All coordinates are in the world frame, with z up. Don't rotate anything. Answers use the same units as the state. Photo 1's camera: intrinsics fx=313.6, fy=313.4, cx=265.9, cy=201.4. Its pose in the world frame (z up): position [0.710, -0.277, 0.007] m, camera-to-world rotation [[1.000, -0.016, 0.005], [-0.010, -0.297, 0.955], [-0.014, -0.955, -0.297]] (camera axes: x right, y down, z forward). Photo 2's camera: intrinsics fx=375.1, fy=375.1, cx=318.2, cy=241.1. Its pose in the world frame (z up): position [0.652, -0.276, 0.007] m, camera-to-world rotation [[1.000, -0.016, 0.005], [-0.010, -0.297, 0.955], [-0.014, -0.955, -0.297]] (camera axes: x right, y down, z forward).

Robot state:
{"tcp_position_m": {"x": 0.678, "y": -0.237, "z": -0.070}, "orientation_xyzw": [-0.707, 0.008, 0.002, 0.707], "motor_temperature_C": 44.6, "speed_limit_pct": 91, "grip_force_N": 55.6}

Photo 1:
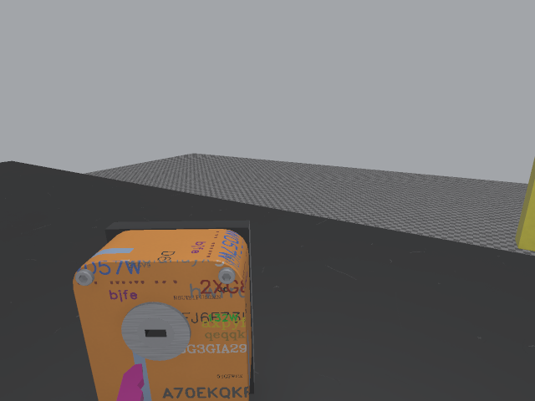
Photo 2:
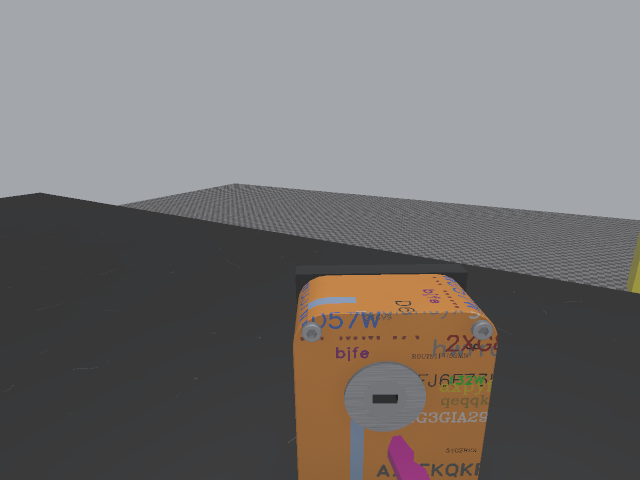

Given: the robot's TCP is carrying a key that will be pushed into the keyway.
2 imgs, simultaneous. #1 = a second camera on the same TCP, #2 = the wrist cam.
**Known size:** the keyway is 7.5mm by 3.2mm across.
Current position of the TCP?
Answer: {"x": 0.678, "y": -0.237, "z": -0.070}
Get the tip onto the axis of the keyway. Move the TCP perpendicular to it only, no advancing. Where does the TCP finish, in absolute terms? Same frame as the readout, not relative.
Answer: {"x": 0.678, "y": -0.237, "z": -0.071}
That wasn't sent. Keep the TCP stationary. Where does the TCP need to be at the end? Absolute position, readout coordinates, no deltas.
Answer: {"x": 0.678, "y": -0.237, "z": -0.070}
